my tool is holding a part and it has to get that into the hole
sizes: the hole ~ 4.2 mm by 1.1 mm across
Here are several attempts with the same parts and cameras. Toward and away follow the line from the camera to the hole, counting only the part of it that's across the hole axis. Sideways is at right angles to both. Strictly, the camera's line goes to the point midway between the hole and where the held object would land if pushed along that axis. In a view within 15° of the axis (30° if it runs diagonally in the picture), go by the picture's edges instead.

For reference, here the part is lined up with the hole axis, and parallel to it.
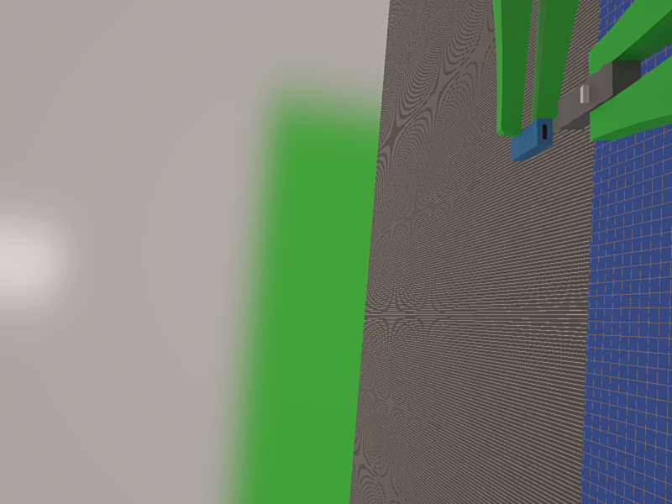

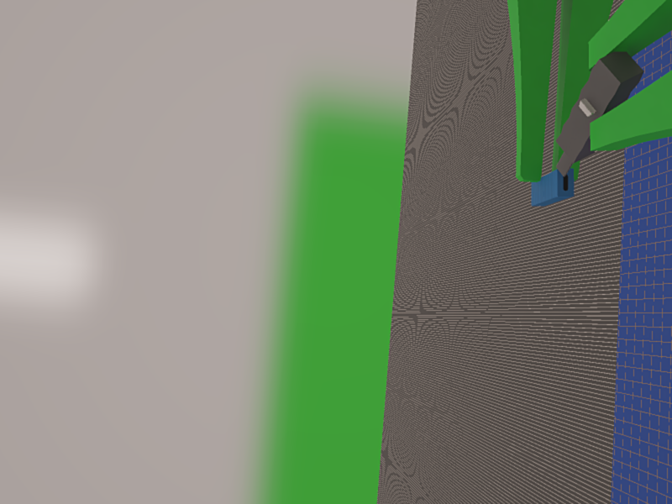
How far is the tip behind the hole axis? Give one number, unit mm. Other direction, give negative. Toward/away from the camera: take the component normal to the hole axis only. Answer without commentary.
-0.6
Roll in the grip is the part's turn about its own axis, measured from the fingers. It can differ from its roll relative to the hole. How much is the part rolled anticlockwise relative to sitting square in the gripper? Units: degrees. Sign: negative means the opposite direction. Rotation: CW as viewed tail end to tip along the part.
28
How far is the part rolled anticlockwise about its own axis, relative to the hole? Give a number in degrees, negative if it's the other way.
28
